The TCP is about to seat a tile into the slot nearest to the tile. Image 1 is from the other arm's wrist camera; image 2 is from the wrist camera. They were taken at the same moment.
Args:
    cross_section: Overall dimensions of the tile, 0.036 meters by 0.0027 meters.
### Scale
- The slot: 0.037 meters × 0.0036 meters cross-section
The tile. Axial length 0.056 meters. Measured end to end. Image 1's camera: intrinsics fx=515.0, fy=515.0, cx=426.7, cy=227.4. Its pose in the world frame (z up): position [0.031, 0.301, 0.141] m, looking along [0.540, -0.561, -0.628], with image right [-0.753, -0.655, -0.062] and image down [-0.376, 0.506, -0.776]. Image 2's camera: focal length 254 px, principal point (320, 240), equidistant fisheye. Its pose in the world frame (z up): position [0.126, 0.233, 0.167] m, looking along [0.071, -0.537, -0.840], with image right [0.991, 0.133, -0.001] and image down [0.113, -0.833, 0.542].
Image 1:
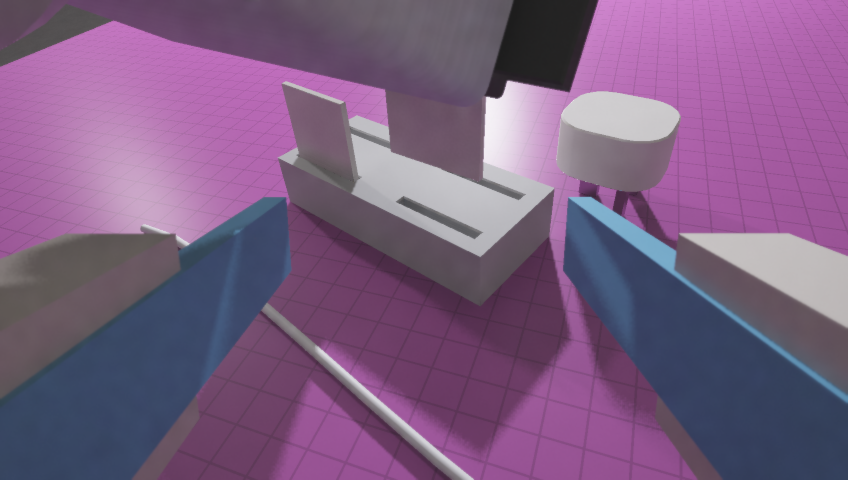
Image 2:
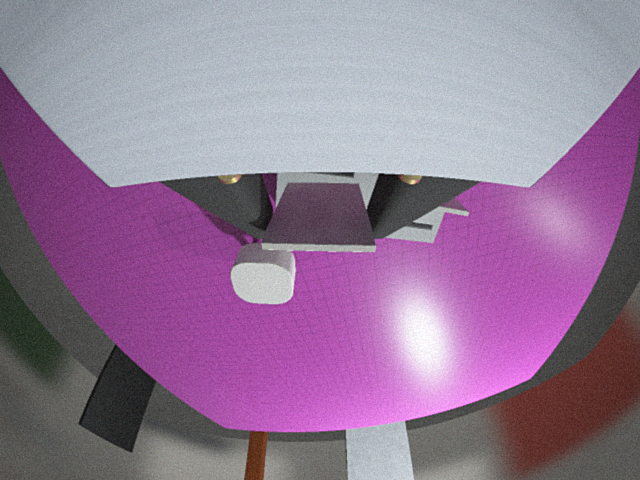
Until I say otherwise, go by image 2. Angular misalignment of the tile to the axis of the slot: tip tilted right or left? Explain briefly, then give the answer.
Tip at (323, 185)
50 mm back along its center line: (318, 237)
If it were straight, that would be at (324, 237)
The difference has a component of 5.7 px left
At about 3.02 px/mm, that's 5.7 / 3.02 = 1.9 mm
Its rear end leans asin(1.9 / 50) = 2° that way, so its tip points right
So: Right
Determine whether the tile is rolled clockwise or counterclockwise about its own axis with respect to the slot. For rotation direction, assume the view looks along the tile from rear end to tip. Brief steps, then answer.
Across its tip, its midline runs from (287, 184) to (358, 185)
Matched to the slot, that would run from (287, 180) to (358, 189)
So it's rolled about 7° counterclockwise
So: Counterclockwise
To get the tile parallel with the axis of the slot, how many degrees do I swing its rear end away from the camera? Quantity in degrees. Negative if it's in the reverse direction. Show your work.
Tip at (323, 185)
50 mm back along its center line: (318, 237)
If it were straight, that would be at (324, 237)
The difference has a component of 1.0 px towards the camera
At about 2.55 px/mm, that's 1.0 / 2.55 = 0.4 mm
Its rear end leans asin(0.4 / 50) = 0° that way
So: 0
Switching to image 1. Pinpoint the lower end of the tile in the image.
(435, 164)
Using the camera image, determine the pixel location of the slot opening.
(437, 216)
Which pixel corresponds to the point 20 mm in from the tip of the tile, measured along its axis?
(433, 112)
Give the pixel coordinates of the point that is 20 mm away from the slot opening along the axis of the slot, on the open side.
(434, 170)
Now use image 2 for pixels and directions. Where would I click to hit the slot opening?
(322, 170)
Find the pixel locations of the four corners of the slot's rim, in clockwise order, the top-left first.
(290, 163), (353, 171), (352, 177), (290, 169)
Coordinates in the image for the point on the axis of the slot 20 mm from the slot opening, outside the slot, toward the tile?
(322, 181)
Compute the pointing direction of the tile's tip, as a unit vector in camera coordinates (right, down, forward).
[0.04, -0.54, 0.84]
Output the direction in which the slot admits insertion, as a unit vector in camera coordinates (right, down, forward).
[0.00, -0.54, 0.84]
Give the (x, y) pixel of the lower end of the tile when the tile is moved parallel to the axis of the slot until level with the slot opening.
(322, 172)
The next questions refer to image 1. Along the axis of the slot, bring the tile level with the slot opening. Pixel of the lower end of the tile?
(438, 214)
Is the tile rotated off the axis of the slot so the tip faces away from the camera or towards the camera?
Away
